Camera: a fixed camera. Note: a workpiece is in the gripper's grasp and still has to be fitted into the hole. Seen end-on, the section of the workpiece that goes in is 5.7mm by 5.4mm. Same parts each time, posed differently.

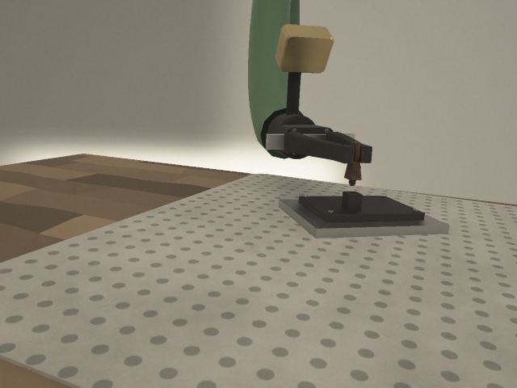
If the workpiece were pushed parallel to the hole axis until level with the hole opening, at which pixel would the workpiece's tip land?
(351, 192)
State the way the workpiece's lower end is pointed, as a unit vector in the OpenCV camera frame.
[-0.02, 0.97, 0.23]
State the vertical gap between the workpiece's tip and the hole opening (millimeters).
5.9 mm

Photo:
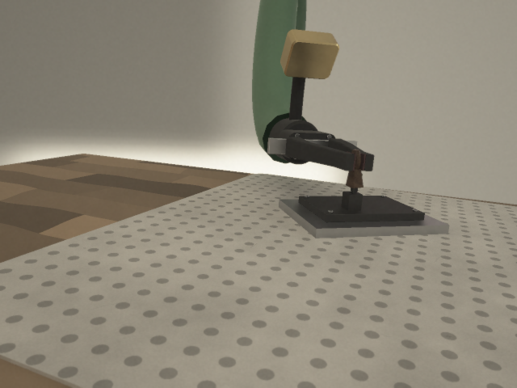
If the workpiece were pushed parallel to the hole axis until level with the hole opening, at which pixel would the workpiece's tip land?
(354, 193)
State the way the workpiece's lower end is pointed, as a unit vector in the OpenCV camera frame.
[0.01, 0.97, 0.24]
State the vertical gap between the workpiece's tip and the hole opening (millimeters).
0.3 mm

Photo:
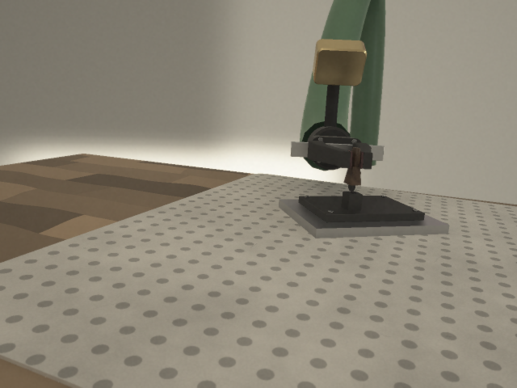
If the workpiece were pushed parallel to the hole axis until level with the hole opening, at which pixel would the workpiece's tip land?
(351, 192)
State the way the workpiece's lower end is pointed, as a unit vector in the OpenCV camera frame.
[-0.07, 0.97, 0.21]
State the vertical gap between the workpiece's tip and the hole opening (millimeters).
1.6 mm

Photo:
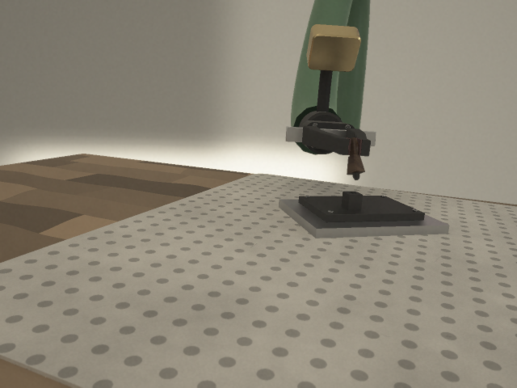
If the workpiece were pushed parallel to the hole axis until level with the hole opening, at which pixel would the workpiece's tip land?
(355, 192)
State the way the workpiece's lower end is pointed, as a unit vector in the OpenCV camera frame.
[0.07, 0.98, -0.18]
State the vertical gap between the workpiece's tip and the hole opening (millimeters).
10.1 mm

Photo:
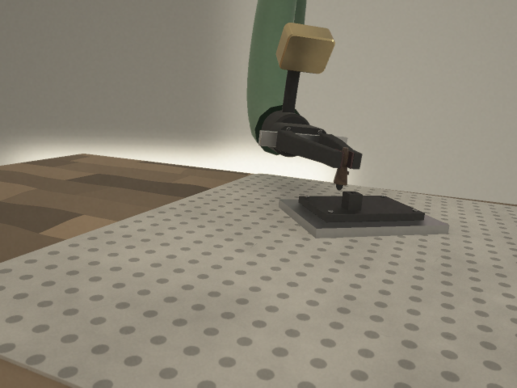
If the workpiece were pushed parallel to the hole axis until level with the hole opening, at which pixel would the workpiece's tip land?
(338, 190)
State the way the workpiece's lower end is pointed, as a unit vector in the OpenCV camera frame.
[-0.11, 0.96, 0.25]
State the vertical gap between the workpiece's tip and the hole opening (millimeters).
0.7 mm

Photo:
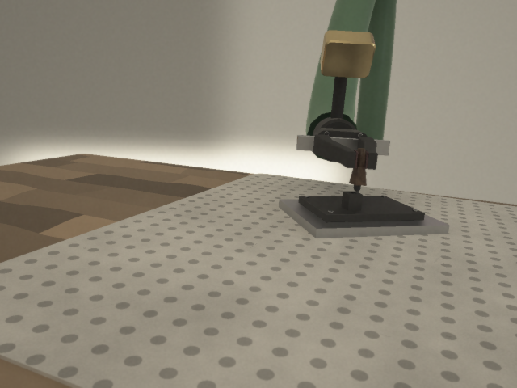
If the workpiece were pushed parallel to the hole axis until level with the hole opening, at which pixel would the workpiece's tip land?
(356, 192)
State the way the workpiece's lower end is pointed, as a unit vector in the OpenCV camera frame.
[-0.06, 0.98, 0.18]
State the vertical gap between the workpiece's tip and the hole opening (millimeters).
1.1 mm
